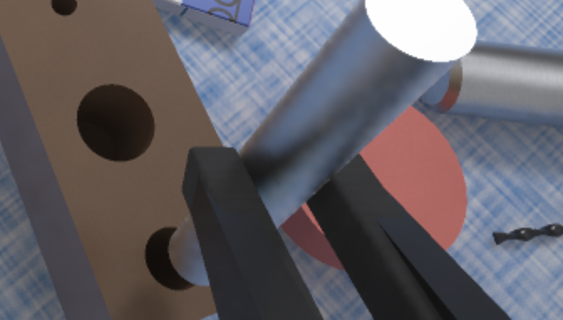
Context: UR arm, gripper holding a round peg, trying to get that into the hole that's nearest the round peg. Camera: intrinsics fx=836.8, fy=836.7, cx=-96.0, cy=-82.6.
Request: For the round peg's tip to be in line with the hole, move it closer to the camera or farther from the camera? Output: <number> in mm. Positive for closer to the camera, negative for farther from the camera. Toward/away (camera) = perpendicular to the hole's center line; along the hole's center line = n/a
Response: 0.7
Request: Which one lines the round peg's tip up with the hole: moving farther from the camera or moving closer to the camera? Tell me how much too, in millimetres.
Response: closer, 0.7 mm
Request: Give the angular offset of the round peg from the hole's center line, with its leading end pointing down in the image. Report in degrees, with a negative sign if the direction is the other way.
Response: 10
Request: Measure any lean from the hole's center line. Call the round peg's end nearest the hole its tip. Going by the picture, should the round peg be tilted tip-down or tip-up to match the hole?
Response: tip-up
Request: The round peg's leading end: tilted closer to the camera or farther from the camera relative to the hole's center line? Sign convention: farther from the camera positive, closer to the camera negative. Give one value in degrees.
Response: -3
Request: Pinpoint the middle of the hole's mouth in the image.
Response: (174, 258)
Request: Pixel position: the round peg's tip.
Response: (198, 254)
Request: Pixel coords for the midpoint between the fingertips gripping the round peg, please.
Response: (268, 170)
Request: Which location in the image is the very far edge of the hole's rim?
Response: (202, 249)
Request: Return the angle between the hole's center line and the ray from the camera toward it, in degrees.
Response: 17 degrees
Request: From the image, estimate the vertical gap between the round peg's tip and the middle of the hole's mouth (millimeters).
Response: 12.5 mm
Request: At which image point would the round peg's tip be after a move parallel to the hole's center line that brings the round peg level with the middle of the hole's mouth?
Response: (179, 260)
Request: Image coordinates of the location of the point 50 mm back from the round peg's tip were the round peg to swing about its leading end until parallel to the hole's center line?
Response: (312, 219)
